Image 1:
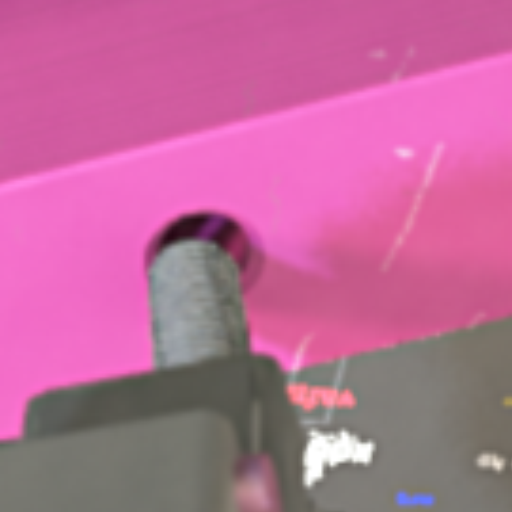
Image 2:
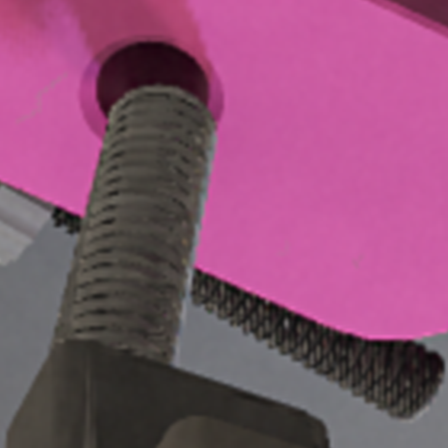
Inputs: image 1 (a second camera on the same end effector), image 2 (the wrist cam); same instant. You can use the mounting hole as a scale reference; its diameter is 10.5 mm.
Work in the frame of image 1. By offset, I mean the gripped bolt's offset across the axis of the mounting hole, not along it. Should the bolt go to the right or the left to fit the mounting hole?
It should go to the right.
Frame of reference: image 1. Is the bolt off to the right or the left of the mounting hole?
It's off to the left.
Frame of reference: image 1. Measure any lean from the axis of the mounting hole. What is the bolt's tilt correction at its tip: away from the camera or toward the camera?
The tip needs 8° toward the camera.
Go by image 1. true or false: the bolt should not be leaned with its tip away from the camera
true
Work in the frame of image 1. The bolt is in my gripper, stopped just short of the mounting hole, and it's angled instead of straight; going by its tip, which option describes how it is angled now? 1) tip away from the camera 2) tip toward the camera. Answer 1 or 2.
1
